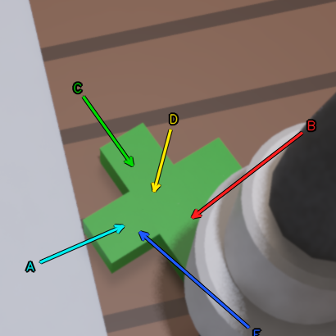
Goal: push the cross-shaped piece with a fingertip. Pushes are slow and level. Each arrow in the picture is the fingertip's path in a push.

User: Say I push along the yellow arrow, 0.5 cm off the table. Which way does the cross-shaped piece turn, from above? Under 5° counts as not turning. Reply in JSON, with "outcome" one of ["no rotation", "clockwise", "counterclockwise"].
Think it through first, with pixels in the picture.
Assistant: The push goes from (170, 130) to (154, 190).
In the picture, it goes mostly down.
The center of mass is at (165, 205).
The push's line passes left of the center of mass.
Pushing down, left of the center of mass, turns it counterclockwise.
Answer: {"outcome": "counterclockwise"}
